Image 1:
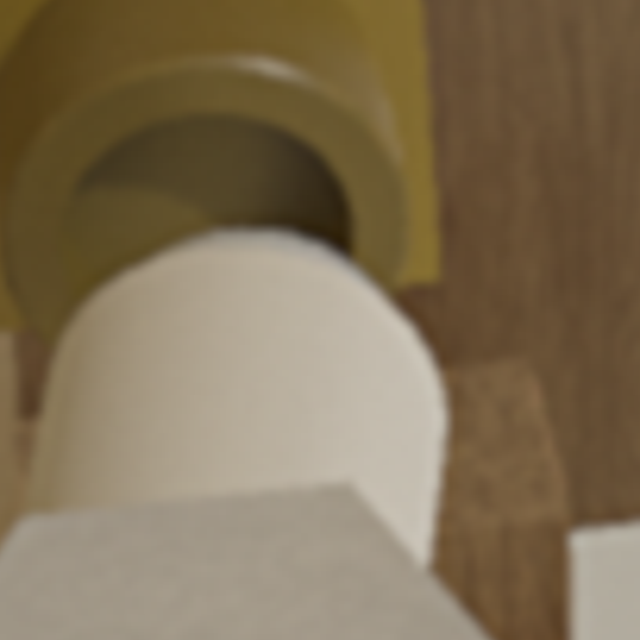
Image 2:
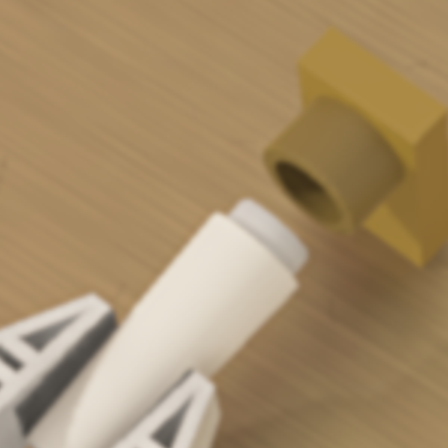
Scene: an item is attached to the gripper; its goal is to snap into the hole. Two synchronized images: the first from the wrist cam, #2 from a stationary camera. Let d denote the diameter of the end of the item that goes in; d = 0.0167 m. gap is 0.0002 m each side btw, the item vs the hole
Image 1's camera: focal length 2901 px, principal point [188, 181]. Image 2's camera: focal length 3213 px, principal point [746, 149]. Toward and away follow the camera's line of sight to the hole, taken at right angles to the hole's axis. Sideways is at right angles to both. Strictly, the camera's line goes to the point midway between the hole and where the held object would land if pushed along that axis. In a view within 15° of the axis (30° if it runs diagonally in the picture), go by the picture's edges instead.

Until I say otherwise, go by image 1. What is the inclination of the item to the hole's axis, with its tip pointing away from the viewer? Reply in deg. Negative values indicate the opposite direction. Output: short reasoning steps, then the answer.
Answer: Tip at [255, 354]
10 mm back along its center line: [237, 462]
If it were straight, that would be at [271, 465]
The difference has a component of 6.0 px toward the viewer
At about 15.5 px/mm, that's 6.0 / 15.5 = 0.4 mm
Its rear end leans asin(0.4 / 10) = 2° that way, so its tip points away from the viewer
=> 2

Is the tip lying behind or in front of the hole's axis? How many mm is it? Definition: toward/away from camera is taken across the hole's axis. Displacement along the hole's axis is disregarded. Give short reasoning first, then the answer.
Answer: Image 1: tip at [255, 354], hole at [207, 240]
Image 2: tip at [276, 227], hole at [308, 192]
Let g be the gap along the axis, d the offset away from image 1's camera, and s the offset to the right in image 1
s ≈ 1.8 mm
In image 1 it looks 6.5 mm out along the axis: 0.54 g + 0.84 d - 0.01 s = 6.5
In image 2 it looks 9.0 mm out along the axis: 0.95 g - 0.13 d - 0.3 s = 9.0
Solving: g = 10.2 mm, d = 1.2 mm
=> 1.2 mm behind

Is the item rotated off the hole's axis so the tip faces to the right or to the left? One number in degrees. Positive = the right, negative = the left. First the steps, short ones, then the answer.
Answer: Tip at [255, 354]
10 mm back along its center line: [237, 462]
If it were straight, that would be at [271, 465]
The difference has a component of 33.2 px to the left
At about 19.38 px/mm, that's 33.2 / 19.38 = 1.7 mm
Its rear end leans asin(1.7 / 10) = 10° that way, so its tip points to the right
=> 10

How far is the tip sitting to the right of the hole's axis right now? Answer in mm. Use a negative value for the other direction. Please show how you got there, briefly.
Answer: Tip at [255, 354], hole at [207, 240]
Gap along the axis ≈ 10.2 mm
Pushed straight in, it lands at [240, 253]
Its miss has a component of 31.6 px to the right
Scale that way ≈ 17.41 px/mm
Offset = 31.6 / 17.41 = 1.8 mm
=> 1.8
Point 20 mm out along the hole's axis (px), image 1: [233, 449]
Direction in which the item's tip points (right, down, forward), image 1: [0.11, -0.50, 0.86]
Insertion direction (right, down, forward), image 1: [-0.06, -0.52, 0.85]
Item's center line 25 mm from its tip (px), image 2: [188, 325]
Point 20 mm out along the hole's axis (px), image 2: [239, 264]
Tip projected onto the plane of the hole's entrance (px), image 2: [312, 191]
